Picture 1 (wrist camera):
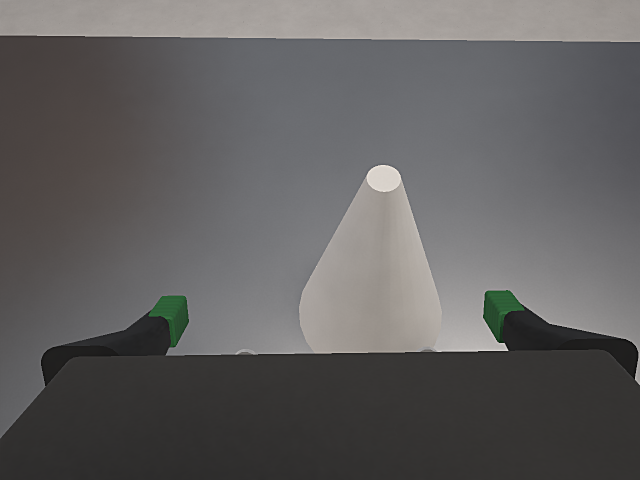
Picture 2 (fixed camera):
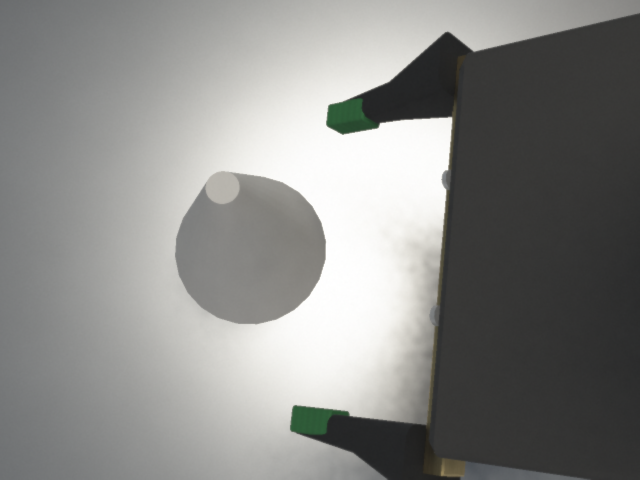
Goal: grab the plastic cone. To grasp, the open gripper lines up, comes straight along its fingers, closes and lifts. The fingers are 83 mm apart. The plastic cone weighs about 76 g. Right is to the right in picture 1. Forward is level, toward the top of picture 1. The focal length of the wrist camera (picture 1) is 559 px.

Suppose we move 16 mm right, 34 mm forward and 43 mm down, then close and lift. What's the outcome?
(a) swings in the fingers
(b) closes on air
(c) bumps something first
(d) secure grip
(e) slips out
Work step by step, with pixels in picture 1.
Open fingertips: (267, 275) and (487, 272)
Their height above the table: 19 mm
Way in: clear.
The fingers overlap it by 32 mm from their tips.
Width at the pads: 46 mm
Once gripped, the pads press on it about 20° from head-on.
Weight: about 76 g
Center of mass: (373, 280)
The pads can hold that.
Answer: d

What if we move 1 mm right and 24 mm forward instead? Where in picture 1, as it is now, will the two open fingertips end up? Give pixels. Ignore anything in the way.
(200, 238) and (473, 232)

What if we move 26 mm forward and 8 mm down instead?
(204, 246) and (465, 241)
